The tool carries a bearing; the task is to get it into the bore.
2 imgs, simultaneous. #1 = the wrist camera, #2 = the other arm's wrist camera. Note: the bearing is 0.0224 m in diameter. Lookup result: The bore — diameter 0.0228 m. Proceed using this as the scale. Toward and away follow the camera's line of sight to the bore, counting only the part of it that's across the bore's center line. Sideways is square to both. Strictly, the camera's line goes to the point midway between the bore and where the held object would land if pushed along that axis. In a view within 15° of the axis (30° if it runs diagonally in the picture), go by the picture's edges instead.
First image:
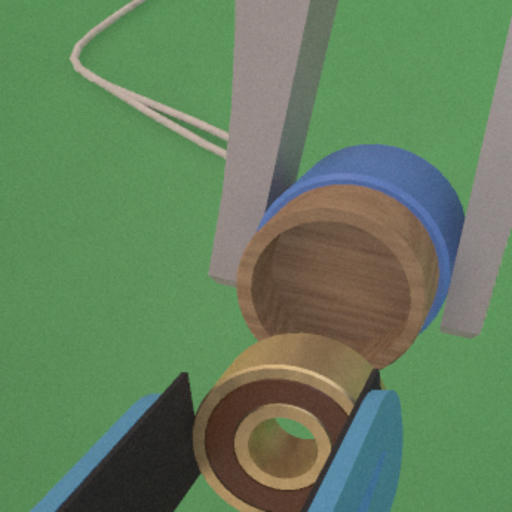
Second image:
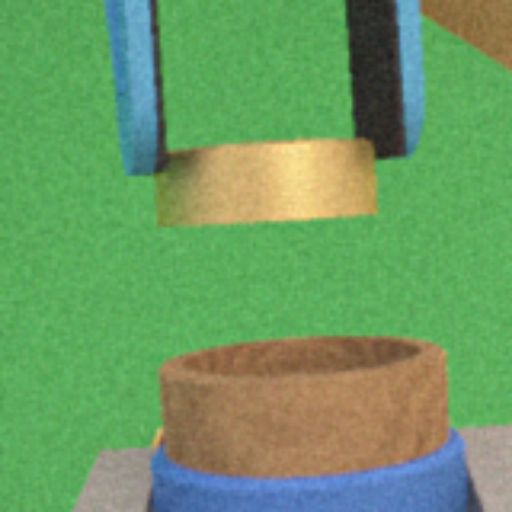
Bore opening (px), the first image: (331, 295)
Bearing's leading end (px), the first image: (305, 410)
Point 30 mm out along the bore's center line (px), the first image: (234, 431)
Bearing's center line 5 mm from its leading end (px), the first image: (290, 435)
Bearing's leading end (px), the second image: (267, 219)
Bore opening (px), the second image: (301, 355)
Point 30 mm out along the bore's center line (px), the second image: (281, 37)
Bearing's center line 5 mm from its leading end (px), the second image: (264, 170)
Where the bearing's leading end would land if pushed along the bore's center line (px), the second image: (275, 343)
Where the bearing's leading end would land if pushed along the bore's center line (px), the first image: (338, 355)
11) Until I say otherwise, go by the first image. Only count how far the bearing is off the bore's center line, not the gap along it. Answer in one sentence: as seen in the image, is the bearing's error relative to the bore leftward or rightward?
Its error is rightward.
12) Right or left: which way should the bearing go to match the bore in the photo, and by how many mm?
Left, 5.6 mm
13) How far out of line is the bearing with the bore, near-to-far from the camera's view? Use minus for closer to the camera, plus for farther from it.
+7.7 mm
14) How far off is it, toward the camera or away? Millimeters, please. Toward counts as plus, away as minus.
-7.7 mm
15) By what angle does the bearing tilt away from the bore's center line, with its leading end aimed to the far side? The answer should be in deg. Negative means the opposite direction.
0
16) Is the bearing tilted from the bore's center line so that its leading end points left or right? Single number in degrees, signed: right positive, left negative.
0
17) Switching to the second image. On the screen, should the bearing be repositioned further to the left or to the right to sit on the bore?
It should be repositioned further to the right.
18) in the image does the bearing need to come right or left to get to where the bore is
right
